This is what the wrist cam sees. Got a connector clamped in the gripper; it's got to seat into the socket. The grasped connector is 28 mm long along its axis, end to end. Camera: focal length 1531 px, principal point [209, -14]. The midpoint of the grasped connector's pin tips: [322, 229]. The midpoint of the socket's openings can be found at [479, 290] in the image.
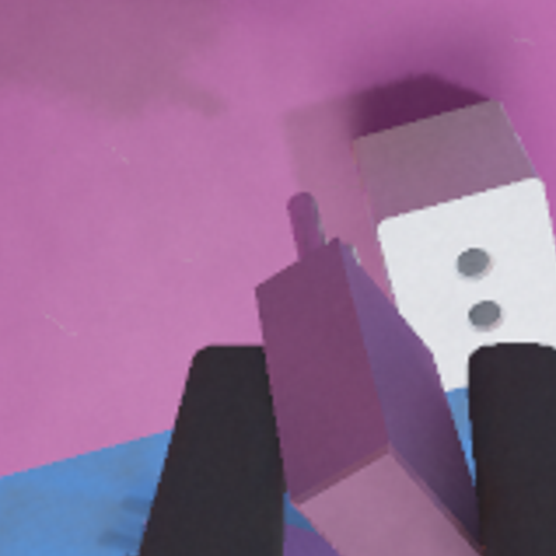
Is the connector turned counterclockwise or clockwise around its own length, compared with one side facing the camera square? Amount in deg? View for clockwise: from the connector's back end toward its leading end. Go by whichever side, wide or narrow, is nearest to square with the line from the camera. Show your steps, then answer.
Across its leading end, its midline runs from [311, 237] to [334, 222]
Square to the camera, that would run from [309, 233] to [336, 226]
So it's rolled about 22° counterclockwise
Final answer: Counterclockwise, 22 deg
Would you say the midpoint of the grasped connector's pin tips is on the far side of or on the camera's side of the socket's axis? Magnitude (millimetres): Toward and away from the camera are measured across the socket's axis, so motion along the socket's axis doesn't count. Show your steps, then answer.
Leading end at [322, 229], socket at [479, 290]
Gap along the axis ≈ 3.3 mm
Pushed straight in, it lands at [314, 201]
Its miss has a component of 137.5 px towards the camera
Scale that way ≈ 11.02 px/mm
Offset = 137.5 / 11.02 = 12.5 mm
Final answer: Camera's side, 12.5 mm
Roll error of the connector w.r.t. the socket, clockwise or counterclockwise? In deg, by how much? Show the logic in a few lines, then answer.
Across its leading end, its midline runs from [311, 237] to [334, 222]
Matched to the socket, that would run from [309, 233] to [336, 226]
So it's rolled about 20° counterclockwise
Final answer: Counterclockwise, 20 deg
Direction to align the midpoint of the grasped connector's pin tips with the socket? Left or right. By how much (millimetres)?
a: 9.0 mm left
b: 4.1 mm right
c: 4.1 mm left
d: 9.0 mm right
d
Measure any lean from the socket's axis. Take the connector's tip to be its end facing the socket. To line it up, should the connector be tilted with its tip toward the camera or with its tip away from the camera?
Tilt it 3° with its tip toward the camera.
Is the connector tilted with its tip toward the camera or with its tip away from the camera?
It's tilted 3° with its tip away from the camera.
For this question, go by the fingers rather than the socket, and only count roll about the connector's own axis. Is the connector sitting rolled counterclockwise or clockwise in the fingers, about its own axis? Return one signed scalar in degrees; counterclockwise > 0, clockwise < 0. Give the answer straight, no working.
31
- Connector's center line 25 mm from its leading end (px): [387, 496]
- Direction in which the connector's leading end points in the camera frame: [-0.07, -0.42, 0.90]
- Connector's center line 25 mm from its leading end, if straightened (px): [401, 508]
